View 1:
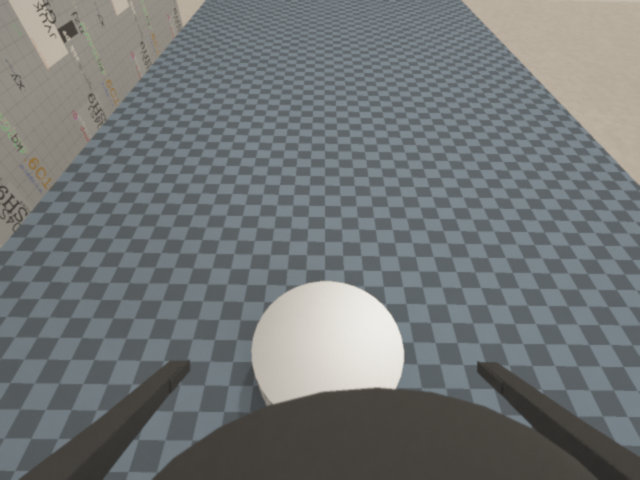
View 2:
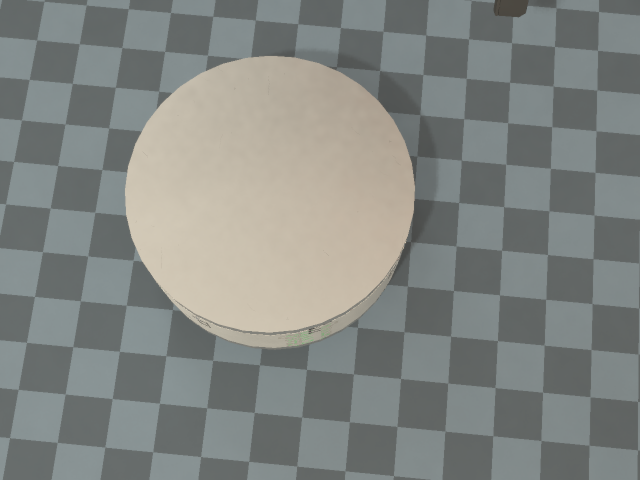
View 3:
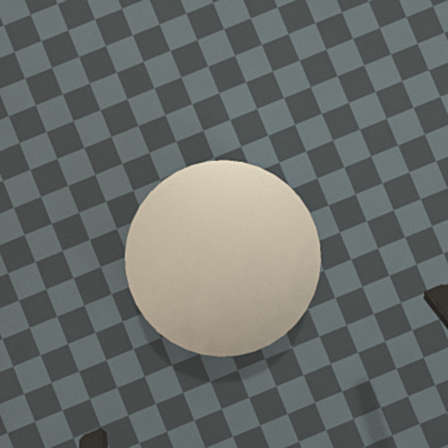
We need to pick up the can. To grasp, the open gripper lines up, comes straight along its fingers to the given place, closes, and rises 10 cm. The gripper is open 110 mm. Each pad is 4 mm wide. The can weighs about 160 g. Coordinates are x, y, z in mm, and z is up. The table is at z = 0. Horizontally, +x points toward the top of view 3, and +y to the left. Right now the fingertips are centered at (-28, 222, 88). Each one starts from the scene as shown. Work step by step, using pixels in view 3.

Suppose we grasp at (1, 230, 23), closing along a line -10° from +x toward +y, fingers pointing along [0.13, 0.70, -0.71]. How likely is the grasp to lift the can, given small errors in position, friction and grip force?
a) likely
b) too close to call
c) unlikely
Open fingertips: (212, 378) and (255, 142)
Their height above the table: 23 mm
Way in: clear.
The fingers overlap it by 20 mm from their tips.
Width at the pads: 83 mm
Once gripped, the pads press on it about 5° from head-on.
Weight: about 160 g
Center of mass: (222, 256)
The pads can hold that.
Answer: a

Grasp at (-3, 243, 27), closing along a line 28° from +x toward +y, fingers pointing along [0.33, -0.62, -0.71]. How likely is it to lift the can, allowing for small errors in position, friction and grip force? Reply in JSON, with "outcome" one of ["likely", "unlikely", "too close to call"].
Open fingertips: (147, 162) and (261, 378)
Their height above the table: 27 mm
Way in: clear.
The fingers overlap it by 14 mm from their tips.
Width at the pads: 82 mm
Once gripped, the pads press on it about 15° from head-on.
Weight: about 160 g
Center of mass: (222, 256)
The pads can hold that.
Answer: {"outcome": "likely"}

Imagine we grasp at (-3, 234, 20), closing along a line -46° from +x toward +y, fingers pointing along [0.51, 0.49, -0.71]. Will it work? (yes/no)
Open fingertips: (139, 350) and (309, 186)
Their height above the table: 20 mm
Way in: clear.
The fingers overlap it by 24 mm from their tips.
Width at the pads: 84 mm
Once gripped, the pads press on it about 5° from head-on.
Weight: about 160 g
Center of mass: (222, 256)
The pads can hold that.
Answer: yes

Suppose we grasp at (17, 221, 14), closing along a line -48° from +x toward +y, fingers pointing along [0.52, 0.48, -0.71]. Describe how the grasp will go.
Open fingertips: (165, 302) and (334, 148)
Their height above the table: 14 mm
Way in: a finger hits the can at (196, 350).
Answer: A finger hits the can on the way in.

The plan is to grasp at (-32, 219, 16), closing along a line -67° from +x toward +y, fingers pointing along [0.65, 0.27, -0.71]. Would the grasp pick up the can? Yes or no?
Open fingertips: (148, 373) and (362, 283)
Their height above the table: 16 mm
Way in: clear.
The fingers overlap it by 9 mm from their tips.
They meet a corner or a slope.
That's too steep for friction to hold.
Answer: No

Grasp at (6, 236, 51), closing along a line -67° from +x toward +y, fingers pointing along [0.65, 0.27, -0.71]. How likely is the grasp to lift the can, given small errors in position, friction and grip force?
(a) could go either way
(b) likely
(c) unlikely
Open fingertips: (92, 304) and (347, 197)
Their height above the table: 51 mm
Way in: clear.
Between the pads: nothing. They close 21 mm short of it.
Answer: c
